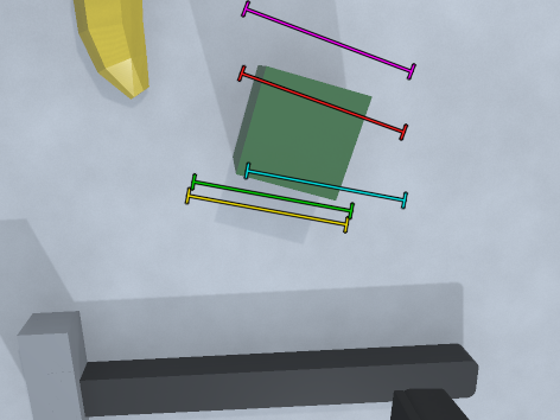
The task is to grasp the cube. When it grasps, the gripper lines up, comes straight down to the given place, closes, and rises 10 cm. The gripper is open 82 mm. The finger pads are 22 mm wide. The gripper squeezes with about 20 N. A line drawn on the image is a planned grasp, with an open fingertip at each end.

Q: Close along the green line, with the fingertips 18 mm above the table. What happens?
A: It slips out as the fingers close.
